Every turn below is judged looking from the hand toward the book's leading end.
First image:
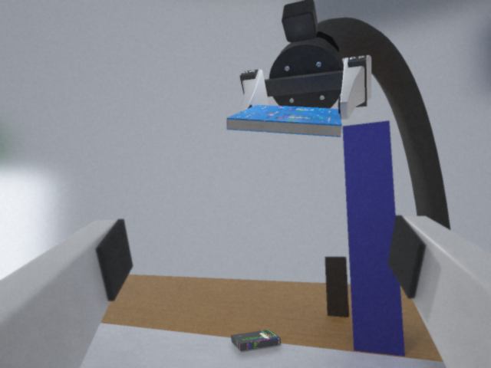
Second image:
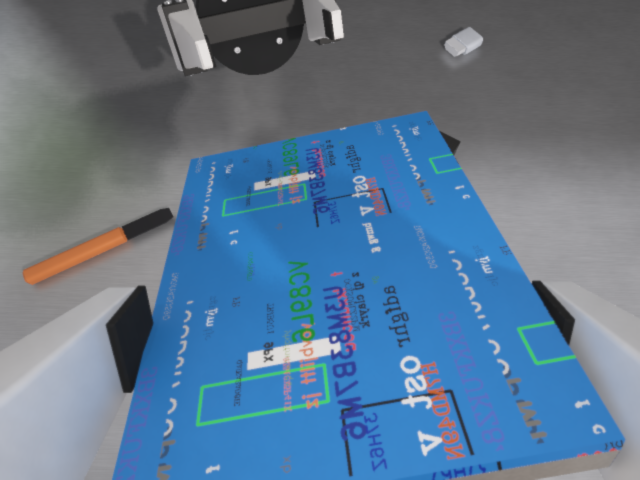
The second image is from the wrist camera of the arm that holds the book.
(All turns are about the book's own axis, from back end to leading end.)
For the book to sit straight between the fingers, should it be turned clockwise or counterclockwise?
clockwise
